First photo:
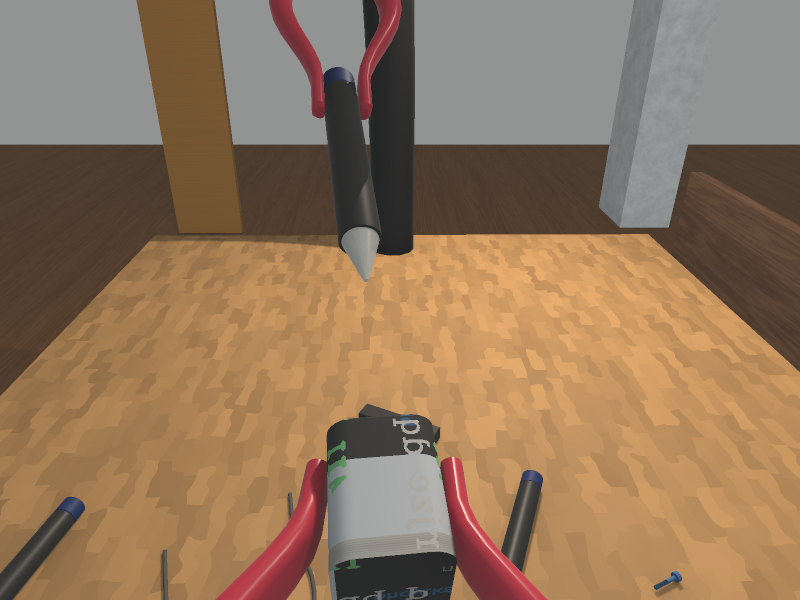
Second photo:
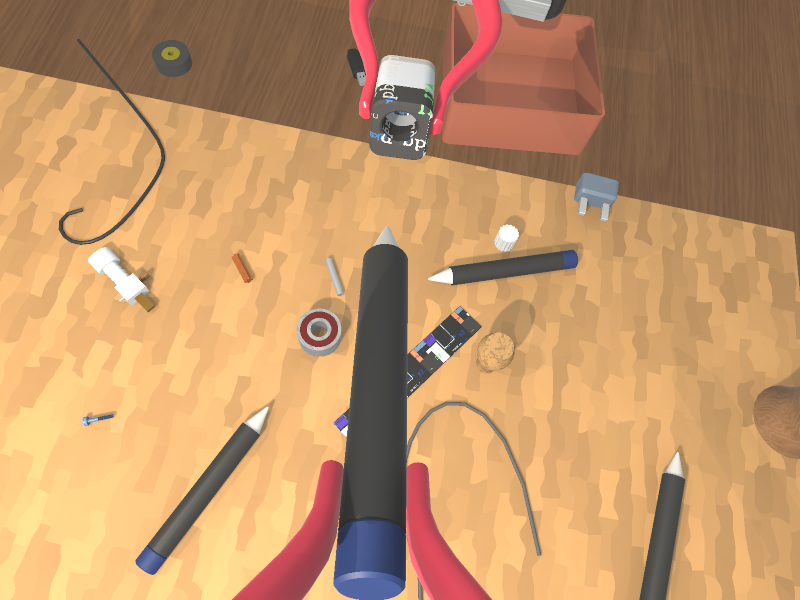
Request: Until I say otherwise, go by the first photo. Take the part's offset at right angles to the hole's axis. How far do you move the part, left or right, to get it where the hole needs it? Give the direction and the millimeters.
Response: 0.6 mm left
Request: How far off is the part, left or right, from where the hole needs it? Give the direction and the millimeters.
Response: 0.6 mm right
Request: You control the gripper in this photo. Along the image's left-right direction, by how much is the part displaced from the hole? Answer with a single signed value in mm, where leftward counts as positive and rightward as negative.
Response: -0.6 mm
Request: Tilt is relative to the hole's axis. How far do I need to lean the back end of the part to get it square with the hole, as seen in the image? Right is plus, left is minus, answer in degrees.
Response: 1.8°
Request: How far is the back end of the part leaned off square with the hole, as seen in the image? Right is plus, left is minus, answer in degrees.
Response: -1.8°
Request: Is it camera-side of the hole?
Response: Yes.
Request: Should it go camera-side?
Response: No.
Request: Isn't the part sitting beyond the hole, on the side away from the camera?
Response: No
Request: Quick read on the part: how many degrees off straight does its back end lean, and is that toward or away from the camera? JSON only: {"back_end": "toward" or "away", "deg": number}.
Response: {"back_end": "toward", "deg": 9.4}
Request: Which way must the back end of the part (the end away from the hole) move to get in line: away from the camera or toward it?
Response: Away from the camera
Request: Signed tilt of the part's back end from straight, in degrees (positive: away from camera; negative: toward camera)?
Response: -9.4°
